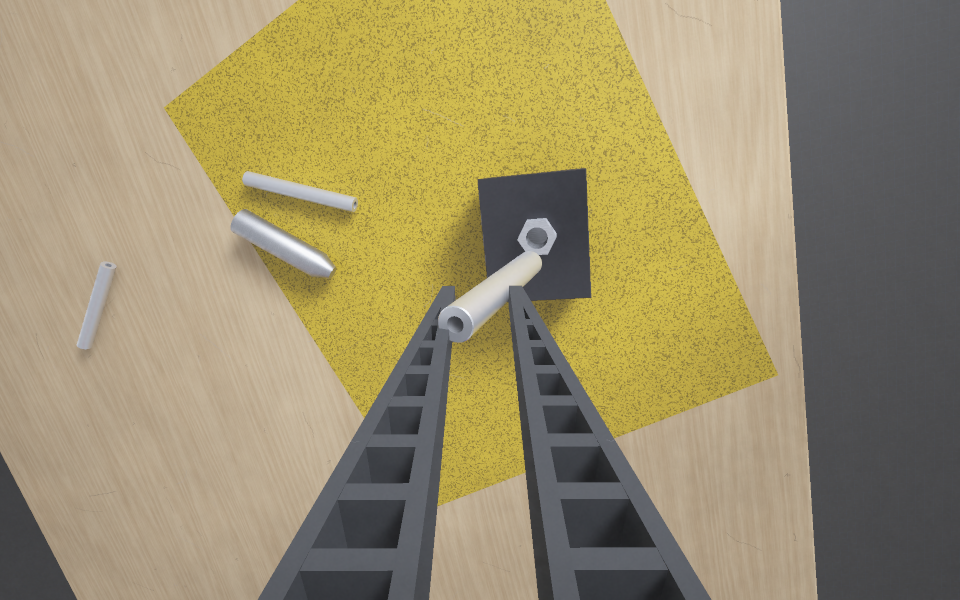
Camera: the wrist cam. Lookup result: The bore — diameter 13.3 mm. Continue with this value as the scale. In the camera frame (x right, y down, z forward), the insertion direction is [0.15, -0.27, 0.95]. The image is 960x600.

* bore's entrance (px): (536, 238)
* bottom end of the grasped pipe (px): (529, 263)
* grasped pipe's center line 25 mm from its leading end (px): (514, 275)
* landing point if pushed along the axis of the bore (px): (536, 238)
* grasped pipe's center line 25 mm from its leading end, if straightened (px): (526, 275)
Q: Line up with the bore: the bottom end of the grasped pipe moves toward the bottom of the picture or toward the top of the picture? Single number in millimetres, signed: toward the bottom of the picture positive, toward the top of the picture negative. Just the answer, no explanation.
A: 0.0
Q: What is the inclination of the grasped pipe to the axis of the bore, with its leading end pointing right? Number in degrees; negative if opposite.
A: 10.9
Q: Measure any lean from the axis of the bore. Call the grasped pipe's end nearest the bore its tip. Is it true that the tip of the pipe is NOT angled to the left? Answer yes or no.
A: yes
